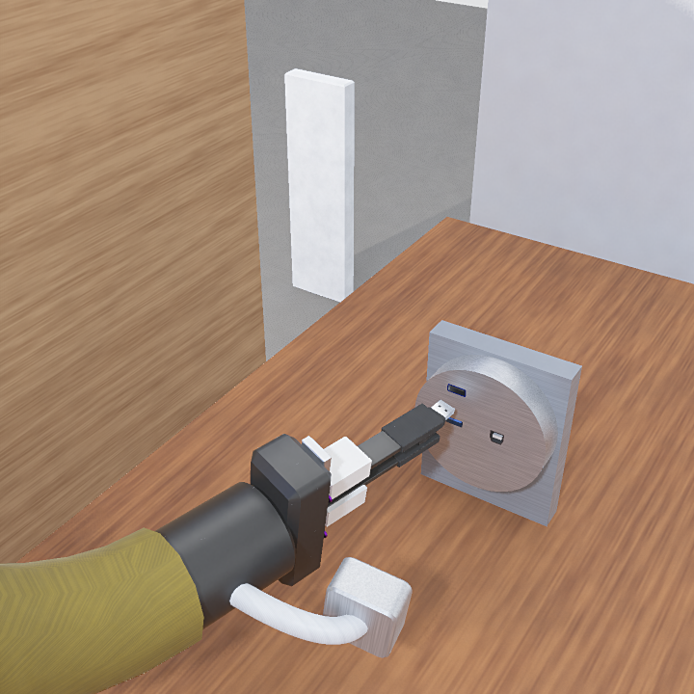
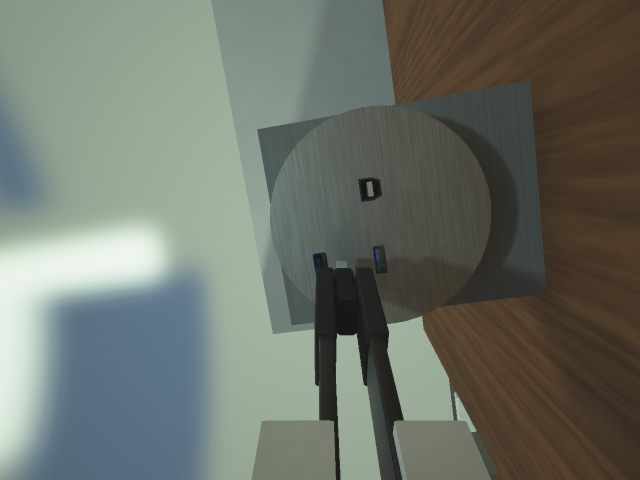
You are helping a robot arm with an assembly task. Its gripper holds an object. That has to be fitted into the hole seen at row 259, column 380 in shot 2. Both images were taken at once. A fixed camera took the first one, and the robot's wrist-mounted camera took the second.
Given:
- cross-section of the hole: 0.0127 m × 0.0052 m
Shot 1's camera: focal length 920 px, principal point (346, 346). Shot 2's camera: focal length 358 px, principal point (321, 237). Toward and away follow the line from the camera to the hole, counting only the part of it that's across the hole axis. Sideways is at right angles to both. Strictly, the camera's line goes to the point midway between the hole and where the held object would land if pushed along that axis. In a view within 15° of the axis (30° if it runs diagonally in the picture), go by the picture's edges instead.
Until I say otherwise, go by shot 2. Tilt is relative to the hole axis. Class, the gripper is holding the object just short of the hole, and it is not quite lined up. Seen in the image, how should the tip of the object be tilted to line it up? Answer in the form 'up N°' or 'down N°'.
down 7.3°

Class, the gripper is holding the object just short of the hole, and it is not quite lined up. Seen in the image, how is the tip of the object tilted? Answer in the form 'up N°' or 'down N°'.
up 7.3°

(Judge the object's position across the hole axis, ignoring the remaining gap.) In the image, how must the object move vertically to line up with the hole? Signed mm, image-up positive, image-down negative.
+4.8 mm

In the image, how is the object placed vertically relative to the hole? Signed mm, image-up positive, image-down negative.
-4.8 mm

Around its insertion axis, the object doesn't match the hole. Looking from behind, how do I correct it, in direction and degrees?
Counter-clockwise by 9.3°

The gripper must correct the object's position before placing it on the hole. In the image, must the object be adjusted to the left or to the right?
To the right

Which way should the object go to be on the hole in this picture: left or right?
right
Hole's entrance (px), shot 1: (454, 421)
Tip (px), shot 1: (447, 406)
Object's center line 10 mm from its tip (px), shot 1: (438, 414)
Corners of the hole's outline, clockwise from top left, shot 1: (445, 415), (462, 421), (462, 427), (445, 421)
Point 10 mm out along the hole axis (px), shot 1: (447, 429)
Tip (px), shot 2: (340, 274)
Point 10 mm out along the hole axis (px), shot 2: (382, 264)
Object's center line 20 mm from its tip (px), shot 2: (343, 293)
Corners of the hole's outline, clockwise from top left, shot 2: (372, 246), (384, 244), (387, 272), (376, 274)
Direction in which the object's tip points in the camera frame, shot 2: [0.00, -0.27, 0.96]
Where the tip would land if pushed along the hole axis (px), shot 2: (341, 269)
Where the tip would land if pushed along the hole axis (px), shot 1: (453, 399)
